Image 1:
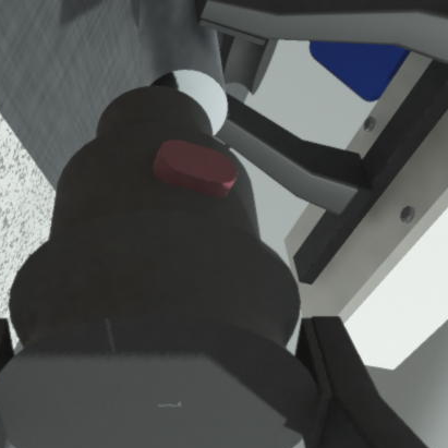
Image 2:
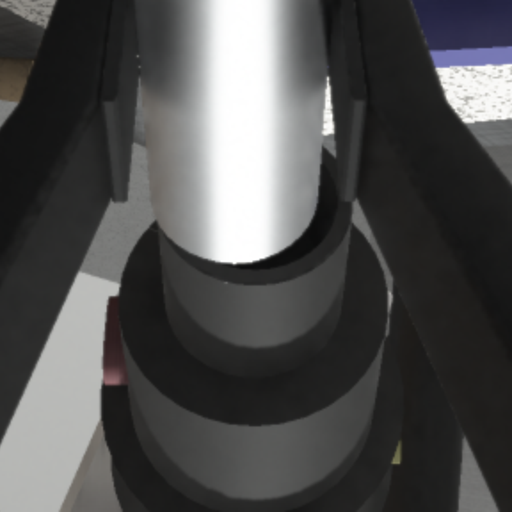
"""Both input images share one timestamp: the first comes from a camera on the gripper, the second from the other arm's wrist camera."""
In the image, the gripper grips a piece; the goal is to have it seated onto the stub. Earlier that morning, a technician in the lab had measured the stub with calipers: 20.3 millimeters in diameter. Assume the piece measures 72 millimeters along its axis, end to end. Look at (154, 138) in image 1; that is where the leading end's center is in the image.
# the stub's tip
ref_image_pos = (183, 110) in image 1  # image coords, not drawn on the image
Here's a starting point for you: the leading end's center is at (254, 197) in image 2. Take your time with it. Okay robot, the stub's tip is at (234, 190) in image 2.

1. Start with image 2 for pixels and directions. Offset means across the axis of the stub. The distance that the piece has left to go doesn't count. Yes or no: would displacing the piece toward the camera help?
Yes

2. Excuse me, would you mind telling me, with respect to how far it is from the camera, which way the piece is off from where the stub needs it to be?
Too far from the camera

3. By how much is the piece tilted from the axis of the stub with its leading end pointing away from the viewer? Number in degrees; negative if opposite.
-1

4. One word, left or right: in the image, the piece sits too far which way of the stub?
right

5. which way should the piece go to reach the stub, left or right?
left
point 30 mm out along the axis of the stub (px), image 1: (190, 195)
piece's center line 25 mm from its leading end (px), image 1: (154, 213)
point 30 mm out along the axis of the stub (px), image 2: (234, 323)
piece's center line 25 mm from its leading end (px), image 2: (253, 299)
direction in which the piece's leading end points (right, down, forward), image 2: [0.00, -0.74, -0.68]
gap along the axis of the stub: 9.7 mm
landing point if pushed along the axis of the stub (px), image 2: (255, 149)
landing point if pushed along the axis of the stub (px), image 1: (153, 112)

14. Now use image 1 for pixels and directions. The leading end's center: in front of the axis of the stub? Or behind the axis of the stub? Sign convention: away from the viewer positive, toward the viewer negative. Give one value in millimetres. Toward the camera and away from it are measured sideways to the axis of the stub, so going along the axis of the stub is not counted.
0.0

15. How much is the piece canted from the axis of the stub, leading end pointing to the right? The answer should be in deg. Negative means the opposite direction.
1
